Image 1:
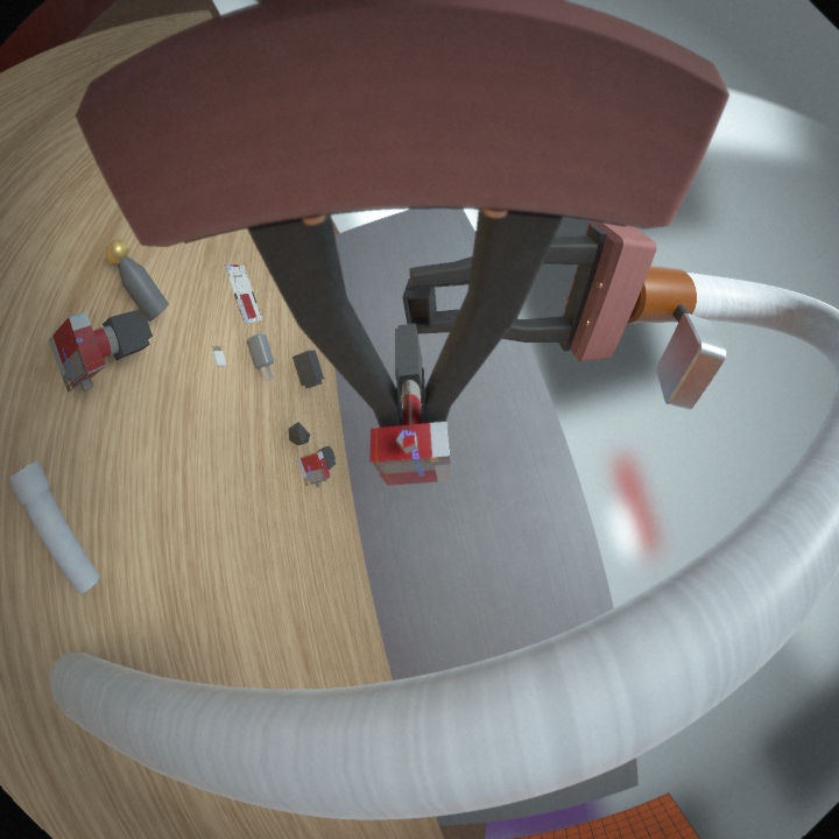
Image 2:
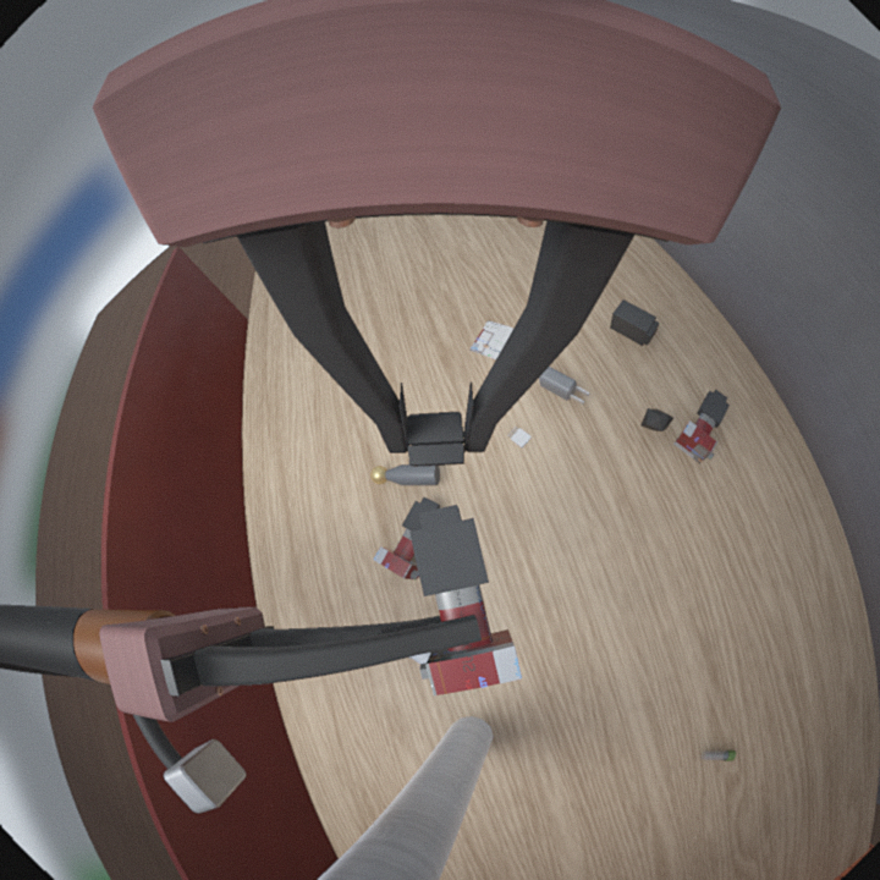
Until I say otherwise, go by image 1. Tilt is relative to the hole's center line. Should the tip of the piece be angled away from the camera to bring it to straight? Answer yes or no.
yes
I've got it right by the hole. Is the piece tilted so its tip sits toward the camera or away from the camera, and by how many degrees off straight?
Tip toward the camera, 7°
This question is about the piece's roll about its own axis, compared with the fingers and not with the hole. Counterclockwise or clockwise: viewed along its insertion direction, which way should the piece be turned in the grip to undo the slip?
It should be turned clockwise in the grip.
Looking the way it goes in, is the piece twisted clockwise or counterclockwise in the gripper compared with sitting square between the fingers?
It's twisted counterclockwise in the gripper.
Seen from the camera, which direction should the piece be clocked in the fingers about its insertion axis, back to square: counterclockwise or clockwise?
clockwise
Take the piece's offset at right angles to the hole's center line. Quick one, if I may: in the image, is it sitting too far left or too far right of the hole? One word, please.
left
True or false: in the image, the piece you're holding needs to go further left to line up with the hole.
False
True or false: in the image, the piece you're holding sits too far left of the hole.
True
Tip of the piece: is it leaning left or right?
Left.
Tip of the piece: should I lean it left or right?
Right.
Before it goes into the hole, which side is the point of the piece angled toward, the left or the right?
It's angled toward the left.
